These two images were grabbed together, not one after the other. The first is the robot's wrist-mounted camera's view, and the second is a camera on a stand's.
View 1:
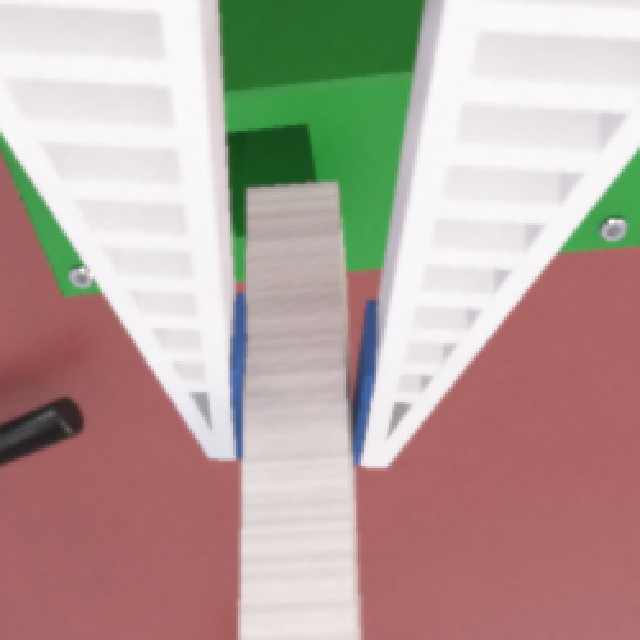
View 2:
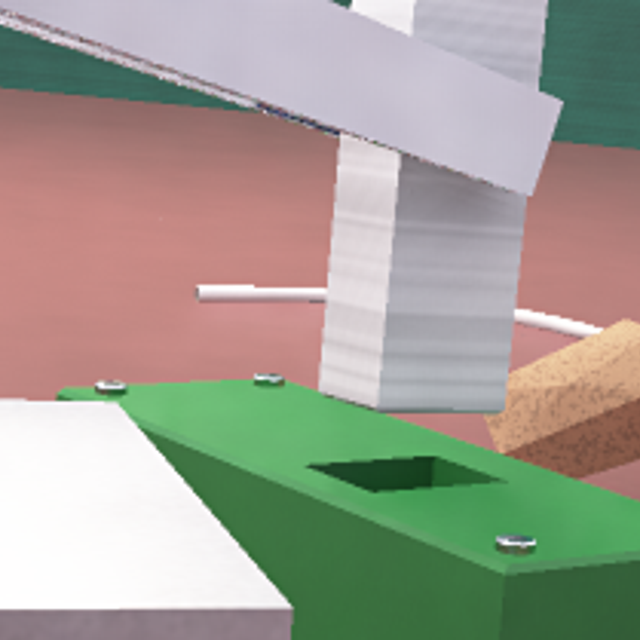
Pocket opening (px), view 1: (269, 183)
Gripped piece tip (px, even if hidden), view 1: (298, 229)
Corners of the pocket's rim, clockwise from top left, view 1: (209, 134), (307, 123), (325, 229), (235, 237)
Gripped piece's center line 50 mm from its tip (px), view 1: (302, 491)
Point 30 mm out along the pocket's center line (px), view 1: (258, 319)
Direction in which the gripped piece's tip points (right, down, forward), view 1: [-0.01, -0.87, 0.50]
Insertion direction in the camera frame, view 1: [0.04, -0.84, 0.54]
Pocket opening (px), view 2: (404, 473)
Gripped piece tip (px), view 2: (410, 405)
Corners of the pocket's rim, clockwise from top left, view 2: (301, 465), (434, 455), (507, 481), (372, 492)
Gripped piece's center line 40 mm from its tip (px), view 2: (442, 69)
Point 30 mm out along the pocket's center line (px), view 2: (423, 223)
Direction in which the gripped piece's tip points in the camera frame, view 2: [-0.09, 0.96, 0.25]
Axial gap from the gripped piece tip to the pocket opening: 7.3 mm
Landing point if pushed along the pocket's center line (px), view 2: (406, 463)
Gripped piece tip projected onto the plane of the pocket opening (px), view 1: (300, 198)
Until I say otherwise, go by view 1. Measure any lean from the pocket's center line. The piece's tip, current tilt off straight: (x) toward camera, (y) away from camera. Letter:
x
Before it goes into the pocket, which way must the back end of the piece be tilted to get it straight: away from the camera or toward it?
The back end must be tilted 2° toward the camera.
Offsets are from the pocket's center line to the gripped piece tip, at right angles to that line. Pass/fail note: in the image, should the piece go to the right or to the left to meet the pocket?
To the left
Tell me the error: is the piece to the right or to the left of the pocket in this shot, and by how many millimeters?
To the right, 5.1 millimeters
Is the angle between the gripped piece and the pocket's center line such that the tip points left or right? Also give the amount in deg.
Left, 3°
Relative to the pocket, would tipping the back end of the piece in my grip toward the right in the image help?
No
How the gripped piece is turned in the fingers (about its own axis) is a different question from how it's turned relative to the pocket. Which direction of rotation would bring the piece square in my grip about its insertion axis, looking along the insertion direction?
Clockwise
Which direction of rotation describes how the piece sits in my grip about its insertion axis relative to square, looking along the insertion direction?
Counterclockwise
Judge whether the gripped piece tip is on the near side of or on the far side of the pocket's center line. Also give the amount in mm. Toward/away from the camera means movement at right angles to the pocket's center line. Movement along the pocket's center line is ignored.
Far side, 2.4 mm
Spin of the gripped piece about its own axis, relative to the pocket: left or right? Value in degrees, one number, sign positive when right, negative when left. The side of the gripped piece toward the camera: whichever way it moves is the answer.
3
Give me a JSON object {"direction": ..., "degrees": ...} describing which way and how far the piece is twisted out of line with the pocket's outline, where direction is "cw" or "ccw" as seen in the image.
{"direction": "cw", "degrees": 3}
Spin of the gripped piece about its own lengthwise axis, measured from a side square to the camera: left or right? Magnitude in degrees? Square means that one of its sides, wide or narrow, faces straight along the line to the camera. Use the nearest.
Left, 5°
